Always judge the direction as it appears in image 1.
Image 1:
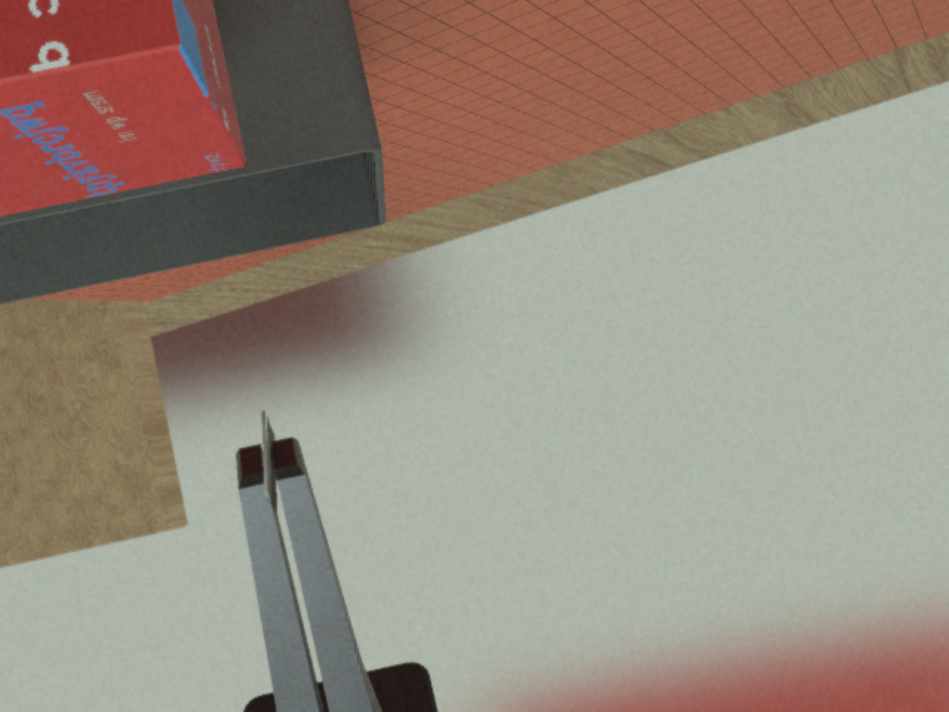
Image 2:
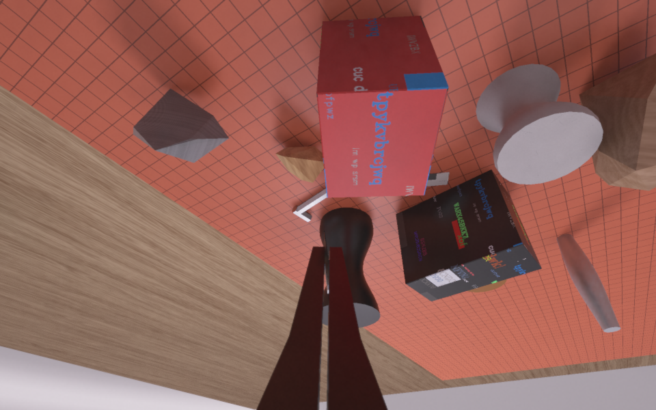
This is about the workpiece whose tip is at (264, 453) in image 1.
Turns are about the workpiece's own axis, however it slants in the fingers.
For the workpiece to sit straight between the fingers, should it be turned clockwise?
No
